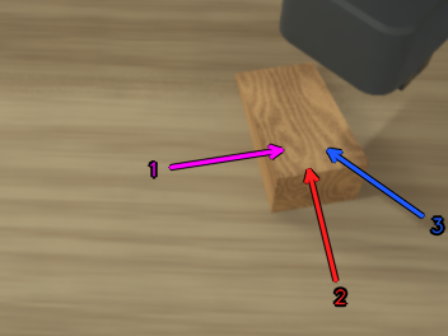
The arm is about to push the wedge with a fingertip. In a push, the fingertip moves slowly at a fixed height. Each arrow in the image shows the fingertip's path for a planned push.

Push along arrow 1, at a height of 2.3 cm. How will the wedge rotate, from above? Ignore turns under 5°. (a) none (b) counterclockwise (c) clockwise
b
